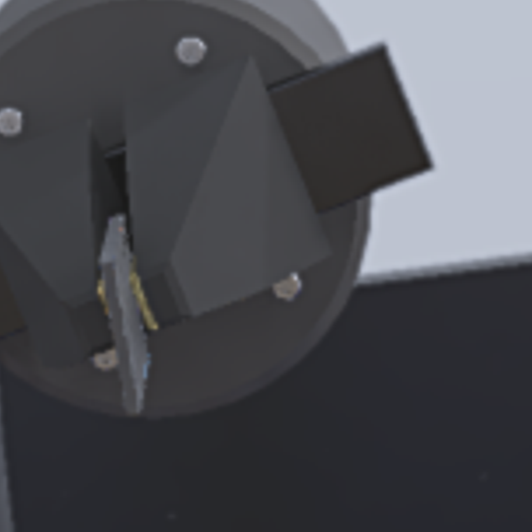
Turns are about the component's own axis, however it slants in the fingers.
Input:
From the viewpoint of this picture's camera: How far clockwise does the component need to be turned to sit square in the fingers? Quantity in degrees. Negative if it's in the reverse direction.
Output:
-12
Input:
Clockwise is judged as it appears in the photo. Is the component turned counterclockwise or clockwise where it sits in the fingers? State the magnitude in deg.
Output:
clockwise, 12°
